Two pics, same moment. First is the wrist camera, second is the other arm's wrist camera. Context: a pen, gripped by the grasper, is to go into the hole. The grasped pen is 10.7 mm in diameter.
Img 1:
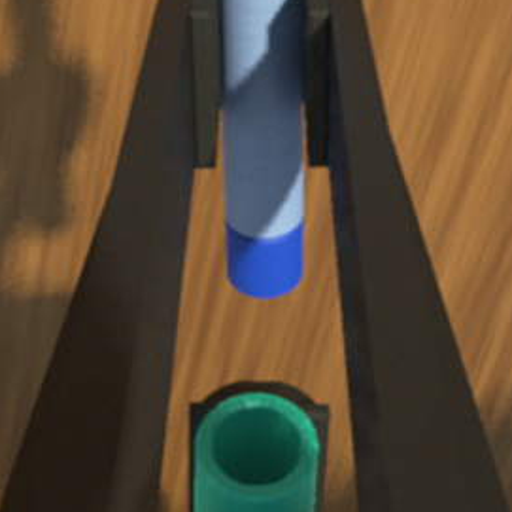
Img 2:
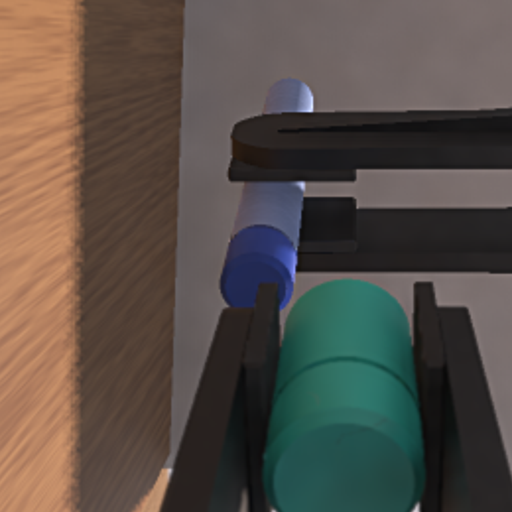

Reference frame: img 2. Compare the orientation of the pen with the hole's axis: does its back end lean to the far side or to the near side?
Near side
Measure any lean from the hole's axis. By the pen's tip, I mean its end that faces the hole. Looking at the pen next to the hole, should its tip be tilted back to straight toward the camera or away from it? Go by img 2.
Its tip should be tilted back toward the camera.
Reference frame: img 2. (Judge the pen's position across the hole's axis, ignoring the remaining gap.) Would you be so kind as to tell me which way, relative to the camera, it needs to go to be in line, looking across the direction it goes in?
Toward the camera
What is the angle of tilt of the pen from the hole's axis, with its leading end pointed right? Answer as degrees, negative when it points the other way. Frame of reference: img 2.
1
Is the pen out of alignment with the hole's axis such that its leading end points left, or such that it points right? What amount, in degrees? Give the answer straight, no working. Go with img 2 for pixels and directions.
Right, 1°
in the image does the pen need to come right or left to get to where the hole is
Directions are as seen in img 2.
right
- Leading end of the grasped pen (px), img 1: (265,275)
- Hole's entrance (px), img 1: (256,442)
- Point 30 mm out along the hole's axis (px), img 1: (264,266)
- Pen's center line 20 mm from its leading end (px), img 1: (263,157)
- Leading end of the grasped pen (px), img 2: (255,288)
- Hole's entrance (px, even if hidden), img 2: (347,335)
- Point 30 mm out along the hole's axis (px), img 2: (349,249)
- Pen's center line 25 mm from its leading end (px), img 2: (268,221)
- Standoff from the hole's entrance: 16.3 mm
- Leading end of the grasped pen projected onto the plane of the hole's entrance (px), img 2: (244,339)
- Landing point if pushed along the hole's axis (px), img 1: (261,362)
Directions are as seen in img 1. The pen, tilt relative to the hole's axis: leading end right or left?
Right
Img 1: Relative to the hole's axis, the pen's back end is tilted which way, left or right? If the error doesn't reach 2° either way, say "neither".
Left
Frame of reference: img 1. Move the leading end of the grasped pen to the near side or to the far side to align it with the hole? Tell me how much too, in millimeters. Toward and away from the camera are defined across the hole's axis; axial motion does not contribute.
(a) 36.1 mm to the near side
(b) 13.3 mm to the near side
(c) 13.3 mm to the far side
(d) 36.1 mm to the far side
b
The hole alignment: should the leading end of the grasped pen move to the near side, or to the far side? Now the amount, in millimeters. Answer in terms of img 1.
Near side, 13.3 mm
